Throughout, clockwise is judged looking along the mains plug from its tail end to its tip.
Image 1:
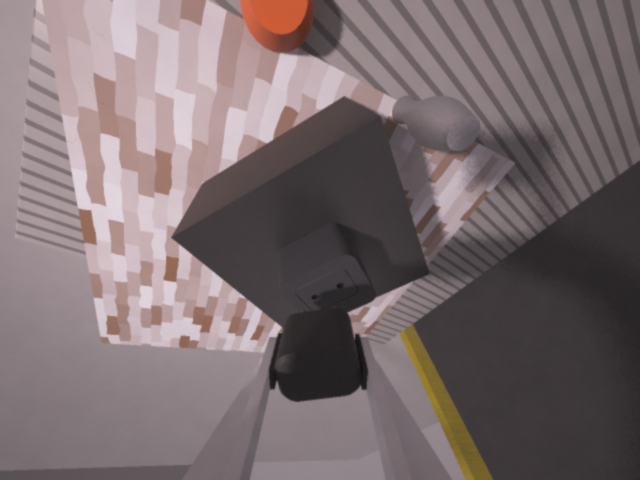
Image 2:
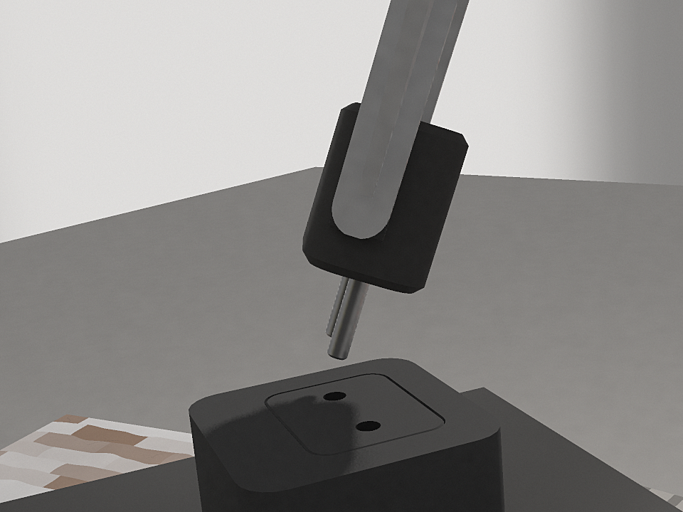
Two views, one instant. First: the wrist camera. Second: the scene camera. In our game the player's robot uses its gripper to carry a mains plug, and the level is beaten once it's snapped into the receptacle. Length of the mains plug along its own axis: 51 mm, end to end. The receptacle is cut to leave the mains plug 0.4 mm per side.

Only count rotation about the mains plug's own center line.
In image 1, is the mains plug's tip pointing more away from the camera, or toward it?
away

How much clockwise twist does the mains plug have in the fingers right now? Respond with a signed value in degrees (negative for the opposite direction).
-9

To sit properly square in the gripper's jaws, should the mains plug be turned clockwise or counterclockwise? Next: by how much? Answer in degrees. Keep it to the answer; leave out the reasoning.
clockwise, 9°
